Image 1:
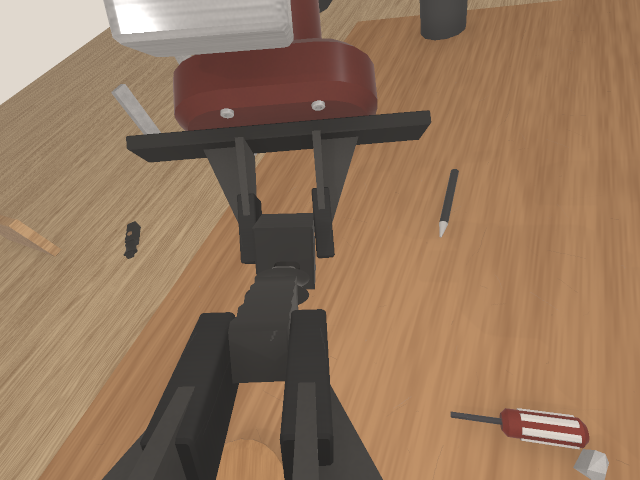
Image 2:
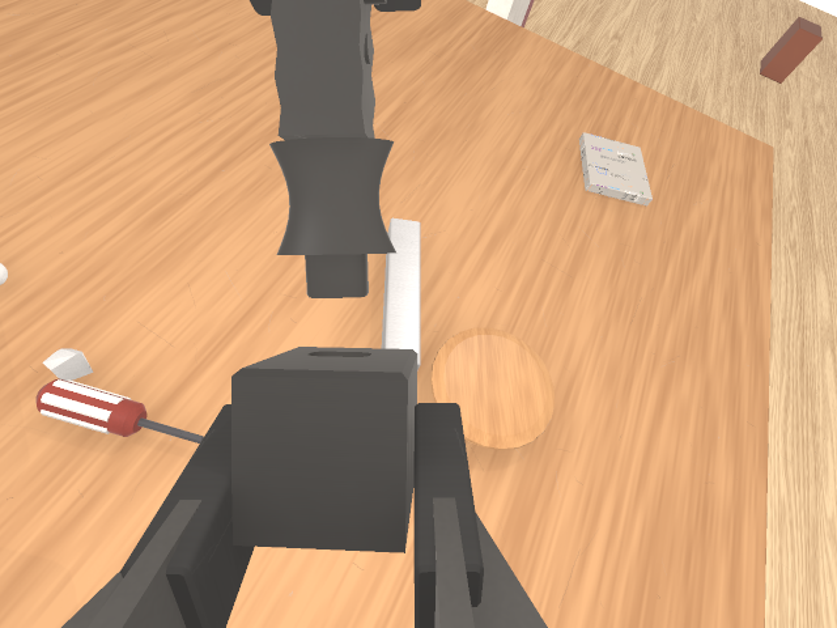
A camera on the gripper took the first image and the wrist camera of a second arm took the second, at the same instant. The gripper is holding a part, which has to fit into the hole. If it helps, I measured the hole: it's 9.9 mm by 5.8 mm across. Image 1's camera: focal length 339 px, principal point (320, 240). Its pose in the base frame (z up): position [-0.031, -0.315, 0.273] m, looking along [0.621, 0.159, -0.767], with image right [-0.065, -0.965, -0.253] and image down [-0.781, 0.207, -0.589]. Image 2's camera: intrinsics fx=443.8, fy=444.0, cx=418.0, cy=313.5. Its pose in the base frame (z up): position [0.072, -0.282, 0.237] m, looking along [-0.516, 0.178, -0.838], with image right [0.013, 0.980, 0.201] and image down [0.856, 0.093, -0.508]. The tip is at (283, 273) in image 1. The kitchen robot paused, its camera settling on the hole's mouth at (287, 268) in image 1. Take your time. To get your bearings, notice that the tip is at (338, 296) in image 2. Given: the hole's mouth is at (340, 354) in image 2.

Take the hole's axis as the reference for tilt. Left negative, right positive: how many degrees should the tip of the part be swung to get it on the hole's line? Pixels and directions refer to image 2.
-3°

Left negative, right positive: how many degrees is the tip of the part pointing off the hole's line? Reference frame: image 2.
3°

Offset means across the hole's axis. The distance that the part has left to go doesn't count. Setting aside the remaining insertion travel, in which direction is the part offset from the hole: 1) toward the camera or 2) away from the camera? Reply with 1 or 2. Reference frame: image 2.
1

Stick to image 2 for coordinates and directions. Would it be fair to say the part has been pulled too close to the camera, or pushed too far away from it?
pulled

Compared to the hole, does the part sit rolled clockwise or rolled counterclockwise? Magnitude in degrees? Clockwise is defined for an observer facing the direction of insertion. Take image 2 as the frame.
0°

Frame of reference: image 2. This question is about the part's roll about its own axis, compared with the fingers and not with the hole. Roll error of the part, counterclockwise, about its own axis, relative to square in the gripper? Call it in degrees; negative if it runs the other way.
0

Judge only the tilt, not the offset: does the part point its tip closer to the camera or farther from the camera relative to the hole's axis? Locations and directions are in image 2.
Farther

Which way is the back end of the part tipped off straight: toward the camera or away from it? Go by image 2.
The back end is tipped toward the camera.
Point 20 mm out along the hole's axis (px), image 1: (281, 293)
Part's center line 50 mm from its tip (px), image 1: (262, 344)
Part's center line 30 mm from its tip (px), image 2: (329, 86)
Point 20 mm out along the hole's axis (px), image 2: (341, 227)
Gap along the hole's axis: 9 mm
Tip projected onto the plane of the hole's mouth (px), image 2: (337, 356)
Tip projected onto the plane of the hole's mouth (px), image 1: (286, 263)

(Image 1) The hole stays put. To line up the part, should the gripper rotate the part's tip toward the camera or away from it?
Rotate the tip 7° toward the camera.

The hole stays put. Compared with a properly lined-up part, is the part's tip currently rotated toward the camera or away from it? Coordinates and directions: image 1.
The tip is rotated 7° away from the camera.
